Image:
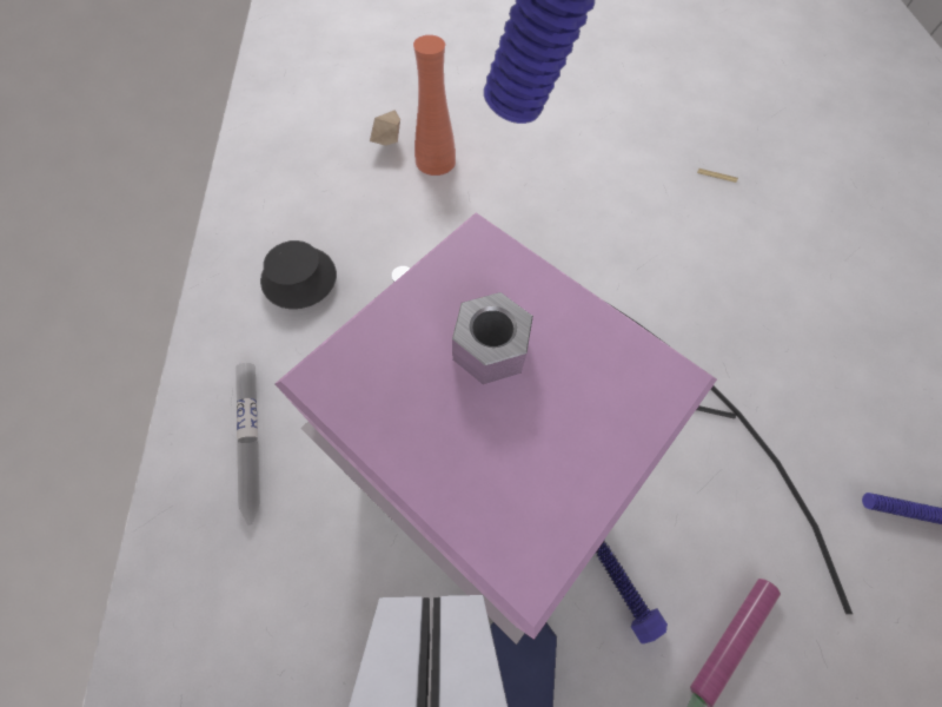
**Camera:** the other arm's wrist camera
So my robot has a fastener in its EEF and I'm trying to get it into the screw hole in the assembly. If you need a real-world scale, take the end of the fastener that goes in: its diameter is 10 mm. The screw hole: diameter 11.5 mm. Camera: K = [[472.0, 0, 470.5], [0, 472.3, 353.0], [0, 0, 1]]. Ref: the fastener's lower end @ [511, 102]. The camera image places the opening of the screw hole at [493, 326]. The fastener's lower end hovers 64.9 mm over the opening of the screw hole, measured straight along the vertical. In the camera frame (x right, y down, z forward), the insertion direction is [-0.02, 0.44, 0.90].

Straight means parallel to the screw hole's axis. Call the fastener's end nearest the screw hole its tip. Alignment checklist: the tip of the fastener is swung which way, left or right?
left

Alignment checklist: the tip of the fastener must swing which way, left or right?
right

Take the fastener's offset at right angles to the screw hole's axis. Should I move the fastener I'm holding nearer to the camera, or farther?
I should move it nearer.

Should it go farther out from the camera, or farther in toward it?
Farther in toward the camera, 3.2 mm.

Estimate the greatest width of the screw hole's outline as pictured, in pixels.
42

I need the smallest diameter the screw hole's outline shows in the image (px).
36

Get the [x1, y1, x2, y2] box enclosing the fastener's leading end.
[482, 79, 539, 125]

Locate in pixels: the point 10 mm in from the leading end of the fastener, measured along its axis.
[537, 40]

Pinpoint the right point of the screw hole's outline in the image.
[514, 329]

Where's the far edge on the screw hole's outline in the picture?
[495, 308]

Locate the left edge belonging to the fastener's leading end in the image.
[482, 91]

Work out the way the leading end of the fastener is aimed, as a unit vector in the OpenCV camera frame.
[-0.28, 0.39, 0.88]

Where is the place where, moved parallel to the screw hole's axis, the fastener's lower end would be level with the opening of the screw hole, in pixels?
[488, 315]

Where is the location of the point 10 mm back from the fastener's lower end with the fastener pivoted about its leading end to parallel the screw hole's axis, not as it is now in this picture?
[519, 35]

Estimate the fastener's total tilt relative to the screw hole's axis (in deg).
15
